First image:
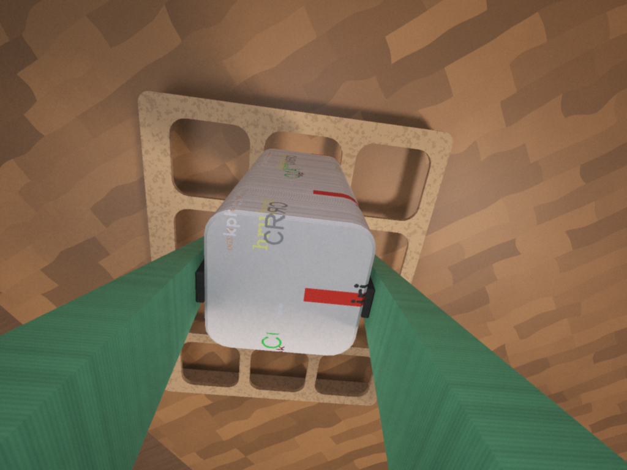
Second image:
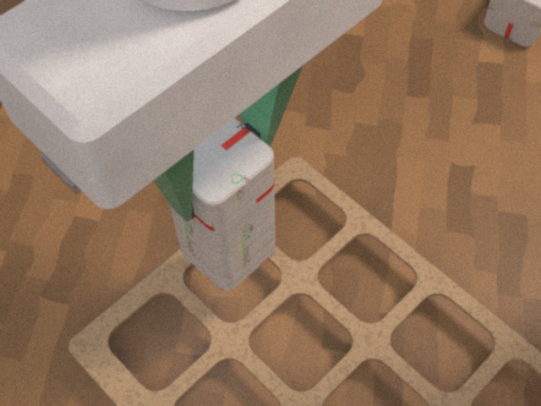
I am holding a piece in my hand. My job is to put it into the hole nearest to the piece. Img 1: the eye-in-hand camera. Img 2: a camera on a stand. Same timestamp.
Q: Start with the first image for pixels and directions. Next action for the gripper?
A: It's lined up and straight, so guide it straight in.
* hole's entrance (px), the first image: (301, 173)
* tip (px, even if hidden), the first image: (297, 191)
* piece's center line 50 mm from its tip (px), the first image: (292, 233)
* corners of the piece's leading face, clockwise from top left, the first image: (261, 148), (340, 158), (329, 230), (256, 222)
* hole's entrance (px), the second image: (232, 276)
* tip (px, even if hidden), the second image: (228, 247)
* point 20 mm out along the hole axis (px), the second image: (230, 260)
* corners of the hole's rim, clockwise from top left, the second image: (175, 276), (234, 226), (289, 276), (230, 330)
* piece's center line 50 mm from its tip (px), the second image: (221, 197)
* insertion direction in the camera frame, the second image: [0.01, 0.52, 0.85]
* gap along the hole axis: 36.8 mm
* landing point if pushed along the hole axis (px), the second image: (232, 278)
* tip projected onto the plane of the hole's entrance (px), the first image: (299, 174)
